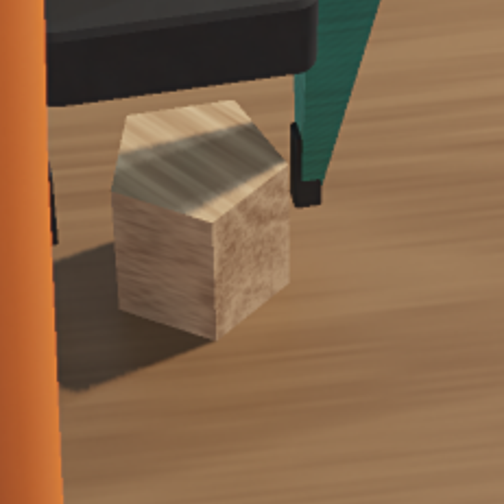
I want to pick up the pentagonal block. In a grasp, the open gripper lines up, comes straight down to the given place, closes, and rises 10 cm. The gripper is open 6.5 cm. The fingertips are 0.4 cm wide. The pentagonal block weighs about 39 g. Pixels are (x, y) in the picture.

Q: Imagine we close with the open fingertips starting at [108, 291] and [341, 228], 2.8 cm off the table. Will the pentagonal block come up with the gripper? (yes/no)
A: no
